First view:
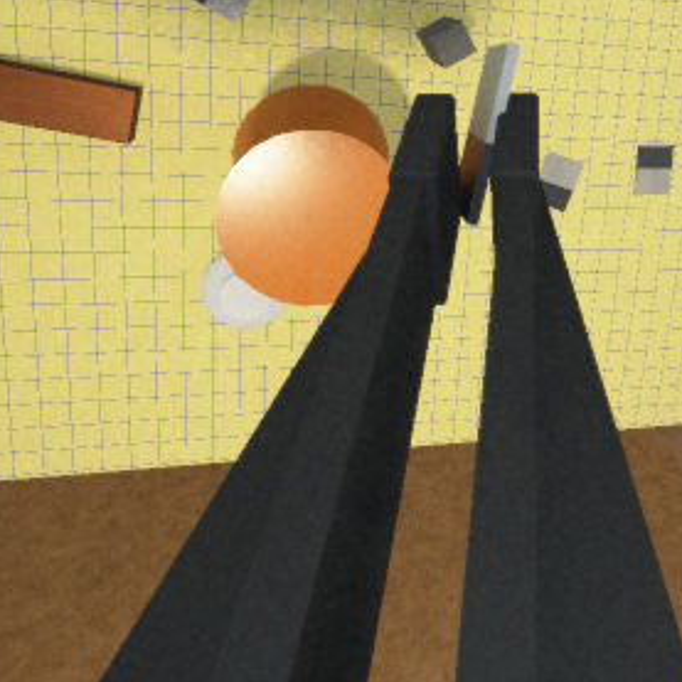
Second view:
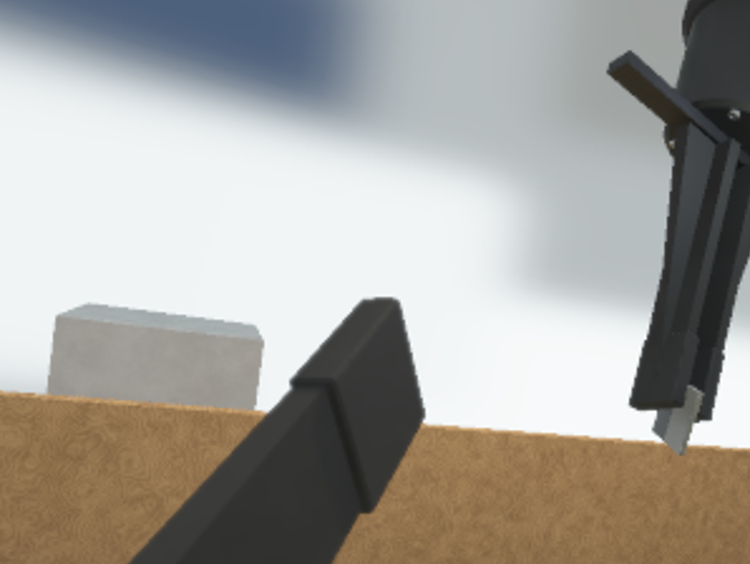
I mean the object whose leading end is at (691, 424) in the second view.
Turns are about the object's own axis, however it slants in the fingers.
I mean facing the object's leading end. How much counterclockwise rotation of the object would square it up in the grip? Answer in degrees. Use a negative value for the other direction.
-13

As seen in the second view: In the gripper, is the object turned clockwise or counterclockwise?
Counterclockwise

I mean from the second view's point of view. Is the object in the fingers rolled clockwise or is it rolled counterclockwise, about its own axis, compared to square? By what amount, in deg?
Counterclockwise, 13°

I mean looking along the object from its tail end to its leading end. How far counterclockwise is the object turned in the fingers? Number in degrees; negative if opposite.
-13
